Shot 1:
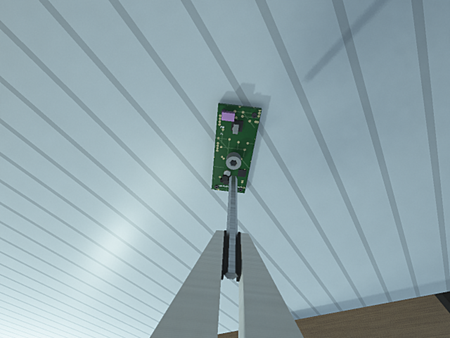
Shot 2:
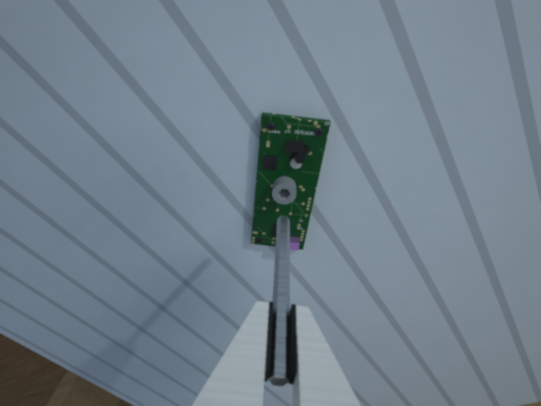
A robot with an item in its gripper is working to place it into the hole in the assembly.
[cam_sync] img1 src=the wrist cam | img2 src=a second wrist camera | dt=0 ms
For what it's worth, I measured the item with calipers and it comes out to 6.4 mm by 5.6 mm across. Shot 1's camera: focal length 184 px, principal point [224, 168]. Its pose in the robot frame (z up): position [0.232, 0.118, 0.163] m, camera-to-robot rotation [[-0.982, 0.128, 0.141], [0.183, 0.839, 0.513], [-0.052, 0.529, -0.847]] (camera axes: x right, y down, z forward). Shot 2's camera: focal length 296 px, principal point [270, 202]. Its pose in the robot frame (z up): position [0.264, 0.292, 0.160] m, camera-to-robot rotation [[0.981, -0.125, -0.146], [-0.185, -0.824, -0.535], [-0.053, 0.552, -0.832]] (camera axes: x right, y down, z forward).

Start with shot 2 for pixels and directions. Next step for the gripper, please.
It's lined up and straight, so guide it straight in.
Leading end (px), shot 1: [233, 178]
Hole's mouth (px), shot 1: [233, 163]
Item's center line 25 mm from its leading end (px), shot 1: [232, 198]
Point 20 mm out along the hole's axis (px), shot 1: [233, 175]
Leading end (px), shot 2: [283, 219]
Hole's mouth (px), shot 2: [284, 194]
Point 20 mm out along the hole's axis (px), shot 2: [283, 214]
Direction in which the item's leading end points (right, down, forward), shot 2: [0.05, -0.55, 0.83]
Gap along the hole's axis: 24.4 mm
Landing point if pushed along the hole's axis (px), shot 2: [284, 194]
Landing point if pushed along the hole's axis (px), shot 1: [233, 163]
